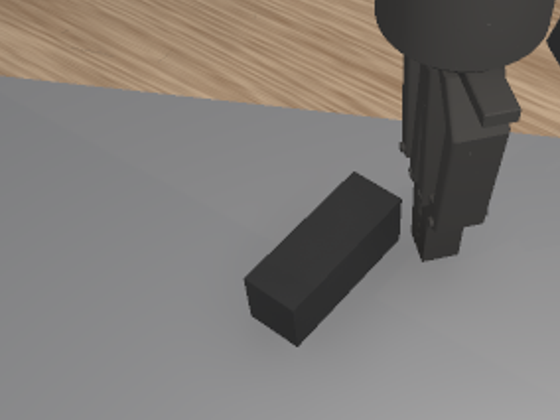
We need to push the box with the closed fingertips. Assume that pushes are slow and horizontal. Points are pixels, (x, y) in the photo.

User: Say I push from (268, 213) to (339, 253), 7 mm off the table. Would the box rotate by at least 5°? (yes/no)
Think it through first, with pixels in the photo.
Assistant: In the photo, it goes mostly right.
The center of mass is at (326, 257). Projected to the push's height, it's at (326, 267).
The push's line passes above the center of mass.
Pushing right, above the center of mass, turns it clockwise.
Answer: yes
